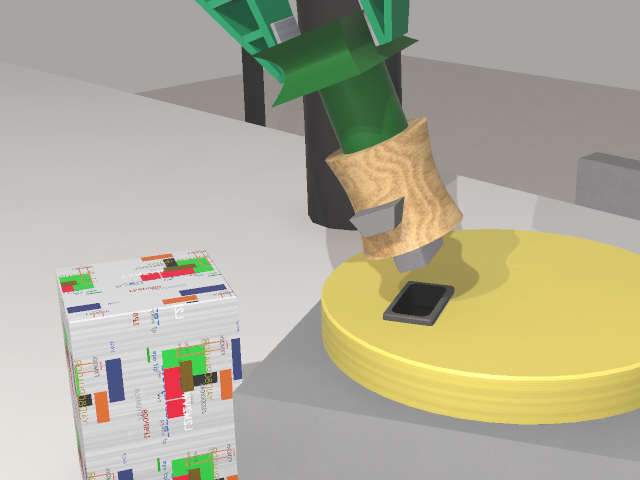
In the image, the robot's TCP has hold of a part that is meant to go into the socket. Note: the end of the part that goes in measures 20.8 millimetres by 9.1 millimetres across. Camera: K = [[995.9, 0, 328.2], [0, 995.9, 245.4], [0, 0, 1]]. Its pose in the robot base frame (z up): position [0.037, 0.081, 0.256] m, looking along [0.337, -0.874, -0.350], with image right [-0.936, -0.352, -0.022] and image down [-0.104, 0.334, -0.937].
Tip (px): (422, 257)
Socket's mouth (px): (419, 299)
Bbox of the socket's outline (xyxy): [389, 282, 448, 317]
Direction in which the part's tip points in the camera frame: [0.37, 0.91, 0.20]
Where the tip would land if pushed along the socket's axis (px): (421, 302)
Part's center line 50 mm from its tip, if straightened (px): (424, 86)
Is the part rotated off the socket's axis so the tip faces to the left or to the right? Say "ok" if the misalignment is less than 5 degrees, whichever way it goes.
Right
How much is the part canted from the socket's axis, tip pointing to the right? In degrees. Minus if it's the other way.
21
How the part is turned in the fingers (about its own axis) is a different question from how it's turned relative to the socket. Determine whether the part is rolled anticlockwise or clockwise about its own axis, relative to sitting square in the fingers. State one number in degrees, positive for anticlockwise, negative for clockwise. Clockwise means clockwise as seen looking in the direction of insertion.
0
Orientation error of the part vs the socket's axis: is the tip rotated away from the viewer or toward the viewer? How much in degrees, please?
Toward, 6 degrees
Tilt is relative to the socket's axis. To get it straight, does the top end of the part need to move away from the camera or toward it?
Toward
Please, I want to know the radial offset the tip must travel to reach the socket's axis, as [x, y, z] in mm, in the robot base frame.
[1.1, -1.7, 0.0]
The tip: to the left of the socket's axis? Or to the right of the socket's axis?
Right
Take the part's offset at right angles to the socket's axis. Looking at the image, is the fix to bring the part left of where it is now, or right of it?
The fix is to bring it left.
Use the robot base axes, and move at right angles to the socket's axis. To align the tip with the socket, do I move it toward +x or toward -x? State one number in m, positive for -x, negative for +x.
-0.0011
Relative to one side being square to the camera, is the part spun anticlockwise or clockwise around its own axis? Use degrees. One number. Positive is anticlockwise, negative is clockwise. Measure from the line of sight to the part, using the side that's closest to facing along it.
-22
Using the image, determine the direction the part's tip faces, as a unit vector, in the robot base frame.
[-0.37, 0.00, -0.93]
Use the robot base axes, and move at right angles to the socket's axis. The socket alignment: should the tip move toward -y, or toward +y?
-y
